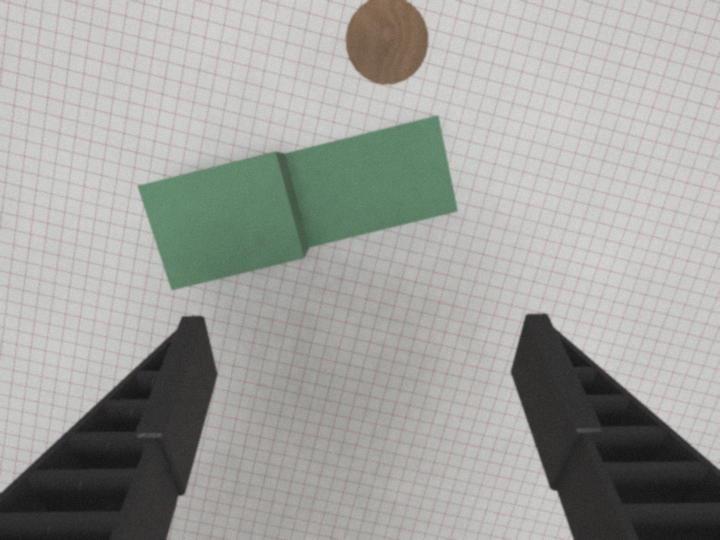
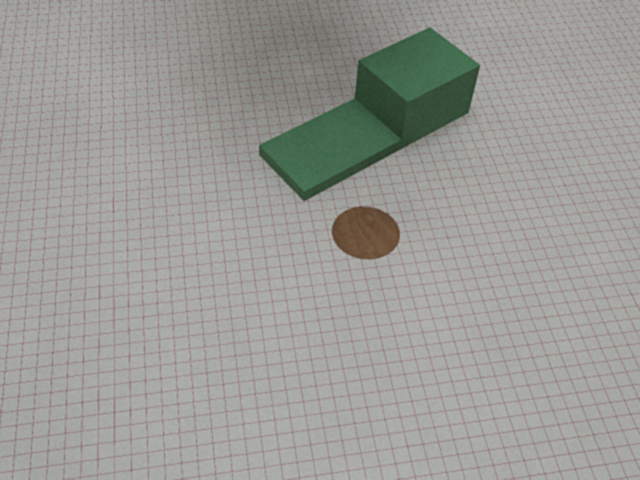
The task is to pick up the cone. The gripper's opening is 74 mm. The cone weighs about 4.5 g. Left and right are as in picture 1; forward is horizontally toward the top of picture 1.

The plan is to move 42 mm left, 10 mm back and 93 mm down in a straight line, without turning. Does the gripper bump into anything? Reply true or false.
false
